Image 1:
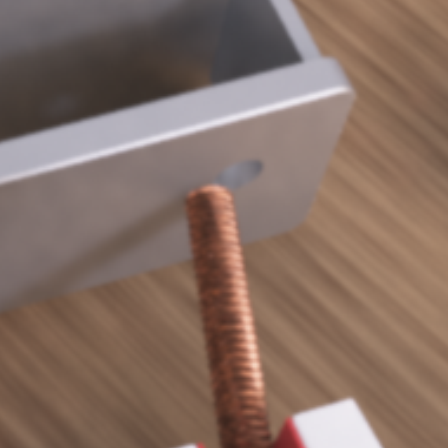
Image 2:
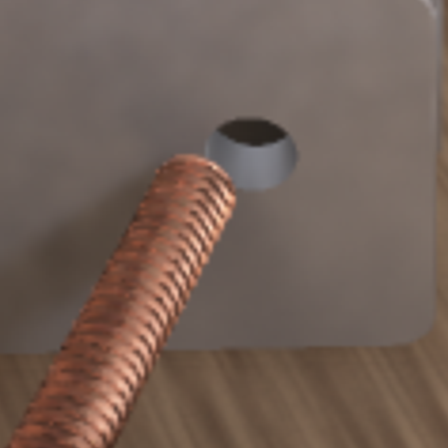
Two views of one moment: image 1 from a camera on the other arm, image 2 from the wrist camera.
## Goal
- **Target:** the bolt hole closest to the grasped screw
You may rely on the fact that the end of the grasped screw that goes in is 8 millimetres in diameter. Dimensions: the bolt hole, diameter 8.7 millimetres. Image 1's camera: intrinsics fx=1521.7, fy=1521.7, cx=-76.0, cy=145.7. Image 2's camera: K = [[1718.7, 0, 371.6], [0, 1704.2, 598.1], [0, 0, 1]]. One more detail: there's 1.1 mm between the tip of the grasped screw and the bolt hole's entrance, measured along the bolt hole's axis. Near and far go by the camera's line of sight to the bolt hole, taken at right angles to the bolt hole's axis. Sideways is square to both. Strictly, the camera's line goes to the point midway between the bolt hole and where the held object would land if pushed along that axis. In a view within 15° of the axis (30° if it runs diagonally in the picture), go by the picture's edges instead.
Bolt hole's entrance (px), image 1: (238, 175)
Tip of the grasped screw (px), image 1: (208, 197)
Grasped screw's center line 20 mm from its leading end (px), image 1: (225, 305)
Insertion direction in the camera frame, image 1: [-0.29, -0.81, 0.51]
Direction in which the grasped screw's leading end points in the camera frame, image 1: [-0.02, -0.82, 0.57]
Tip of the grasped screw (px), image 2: (198, 185)
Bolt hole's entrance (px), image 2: (251, 154)
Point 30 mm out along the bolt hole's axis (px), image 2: (236, 391)
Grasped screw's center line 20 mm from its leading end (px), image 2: (124, 326)
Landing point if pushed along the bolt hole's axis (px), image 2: (199, 177)
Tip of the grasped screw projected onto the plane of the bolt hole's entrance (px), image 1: (205, 192)
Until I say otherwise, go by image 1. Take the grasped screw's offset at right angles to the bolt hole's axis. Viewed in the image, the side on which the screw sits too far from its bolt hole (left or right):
Left
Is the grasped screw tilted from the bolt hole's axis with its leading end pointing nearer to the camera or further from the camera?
Further
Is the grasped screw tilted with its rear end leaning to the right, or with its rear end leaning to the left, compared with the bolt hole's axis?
Left
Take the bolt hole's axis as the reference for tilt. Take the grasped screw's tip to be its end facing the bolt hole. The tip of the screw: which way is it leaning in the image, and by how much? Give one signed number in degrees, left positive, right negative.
-14°
